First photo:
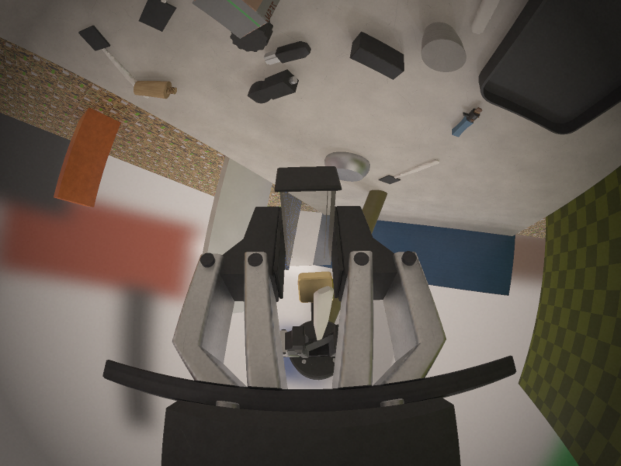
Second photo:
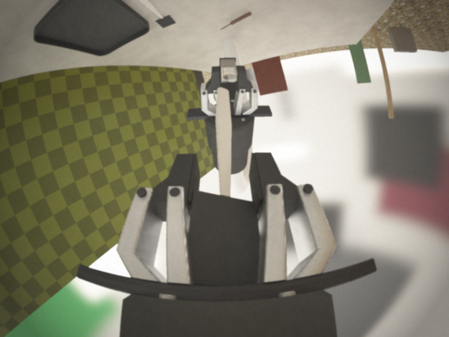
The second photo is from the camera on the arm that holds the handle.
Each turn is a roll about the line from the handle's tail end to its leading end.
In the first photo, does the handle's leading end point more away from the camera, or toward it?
Toward
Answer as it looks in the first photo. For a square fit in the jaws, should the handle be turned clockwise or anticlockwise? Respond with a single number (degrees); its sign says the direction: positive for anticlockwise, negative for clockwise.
-22
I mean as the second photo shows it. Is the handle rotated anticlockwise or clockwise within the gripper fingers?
Clockwise
